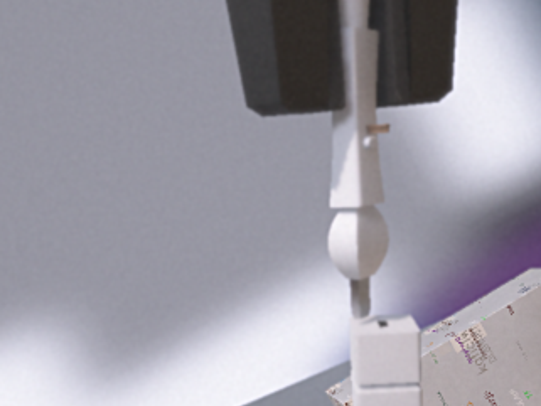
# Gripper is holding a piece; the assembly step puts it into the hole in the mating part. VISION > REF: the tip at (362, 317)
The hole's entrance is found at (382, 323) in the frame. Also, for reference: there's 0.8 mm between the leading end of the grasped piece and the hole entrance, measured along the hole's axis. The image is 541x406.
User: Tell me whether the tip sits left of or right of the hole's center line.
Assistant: Left

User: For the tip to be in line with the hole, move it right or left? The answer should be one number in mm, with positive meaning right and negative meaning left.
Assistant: 2.6

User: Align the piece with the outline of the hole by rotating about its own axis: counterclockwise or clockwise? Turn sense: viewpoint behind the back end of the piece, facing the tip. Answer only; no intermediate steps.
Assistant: Counterclockwise

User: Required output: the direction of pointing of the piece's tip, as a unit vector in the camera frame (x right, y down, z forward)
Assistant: [0.05, 0.99, 0.15]

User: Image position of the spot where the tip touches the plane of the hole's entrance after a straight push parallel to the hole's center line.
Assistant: (362, 323)
